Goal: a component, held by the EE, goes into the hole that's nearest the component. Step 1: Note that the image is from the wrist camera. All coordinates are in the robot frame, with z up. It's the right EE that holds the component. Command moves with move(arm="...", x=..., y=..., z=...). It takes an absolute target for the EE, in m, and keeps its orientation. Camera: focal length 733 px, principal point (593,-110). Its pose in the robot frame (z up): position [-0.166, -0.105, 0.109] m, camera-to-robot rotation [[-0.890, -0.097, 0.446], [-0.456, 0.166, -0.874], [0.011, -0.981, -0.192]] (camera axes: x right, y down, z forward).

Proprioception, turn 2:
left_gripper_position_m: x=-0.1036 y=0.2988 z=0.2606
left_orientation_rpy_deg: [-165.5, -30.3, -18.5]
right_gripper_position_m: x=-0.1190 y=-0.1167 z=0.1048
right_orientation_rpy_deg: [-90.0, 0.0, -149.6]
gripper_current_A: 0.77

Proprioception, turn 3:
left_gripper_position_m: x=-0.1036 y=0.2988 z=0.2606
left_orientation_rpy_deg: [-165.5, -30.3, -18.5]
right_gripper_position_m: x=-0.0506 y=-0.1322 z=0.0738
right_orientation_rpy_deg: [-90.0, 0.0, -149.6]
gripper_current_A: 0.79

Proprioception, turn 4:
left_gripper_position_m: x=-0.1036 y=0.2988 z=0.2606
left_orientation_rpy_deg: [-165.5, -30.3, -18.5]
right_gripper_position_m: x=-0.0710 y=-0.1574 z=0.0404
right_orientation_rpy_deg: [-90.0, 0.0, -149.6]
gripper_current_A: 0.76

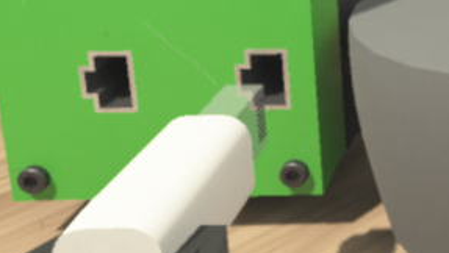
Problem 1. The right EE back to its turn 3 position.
move(arm="right", x=-0.0506, y=-0.1322, z=0.0738)
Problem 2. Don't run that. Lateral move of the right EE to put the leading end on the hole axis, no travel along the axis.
move(arm="right", x=-0.0674, y=-0.1553, z=0.0374)
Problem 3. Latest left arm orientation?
[-165.5, -30.3, -18.5]
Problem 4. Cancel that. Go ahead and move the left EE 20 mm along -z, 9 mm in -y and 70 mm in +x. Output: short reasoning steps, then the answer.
Now at x=-0.1036 y=0.2988 z=0.2606
Move by x=0.0700 y=-0.0090 z=-0.0200
x: -0.1036 + 0.0700 = -0.0336
y: 0.2988 - 0.0090 = 0.2898
z: 0.2606 - 0.0200 = 0.2406
Answer: move(arm="left", x=-0.0336, y=0.2898, z=0.2406)
